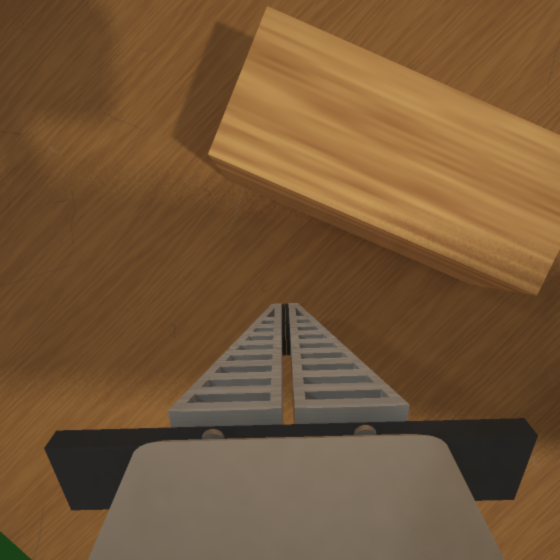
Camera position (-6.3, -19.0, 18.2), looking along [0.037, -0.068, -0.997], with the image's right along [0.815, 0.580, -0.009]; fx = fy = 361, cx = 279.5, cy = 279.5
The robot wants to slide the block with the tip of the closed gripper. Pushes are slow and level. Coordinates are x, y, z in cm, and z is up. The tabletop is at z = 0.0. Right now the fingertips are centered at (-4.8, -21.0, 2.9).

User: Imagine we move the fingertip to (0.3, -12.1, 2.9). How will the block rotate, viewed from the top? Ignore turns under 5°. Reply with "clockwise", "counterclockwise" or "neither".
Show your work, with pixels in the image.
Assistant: The push goes from (285, 312) to (508, 210).
In the image, it goes mostly right.
The center of mass is at (386, 169). Projected to the push's height, it's at (390, 167).
The push's line passes below the center of mass.
Pushing right, below the center of mass, turns it counterclockwise.
Answer: counterclockwise
